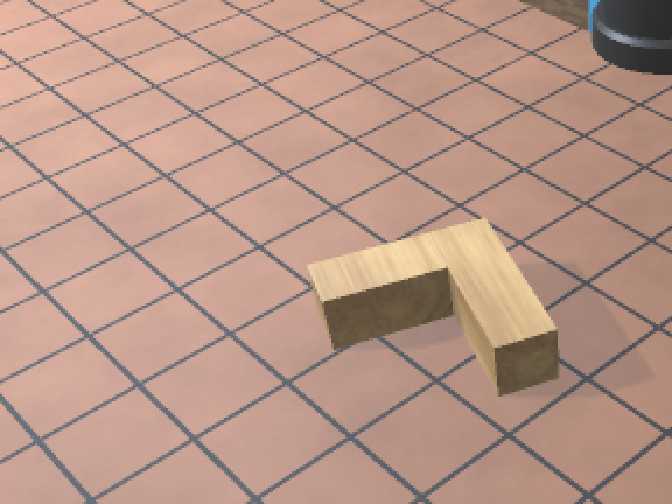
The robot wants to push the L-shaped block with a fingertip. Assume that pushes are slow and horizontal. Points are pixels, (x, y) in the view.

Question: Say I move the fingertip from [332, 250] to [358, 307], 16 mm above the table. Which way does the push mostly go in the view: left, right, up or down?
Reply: down

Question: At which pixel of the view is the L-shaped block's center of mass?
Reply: [447, 298]

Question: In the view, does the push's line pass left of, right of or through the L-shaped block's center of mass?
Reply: Left of it

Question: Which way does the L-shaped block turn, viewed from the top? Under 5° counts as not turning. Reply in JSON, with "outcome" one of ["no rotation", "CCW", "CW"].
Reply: {"outcome": "CCW"}
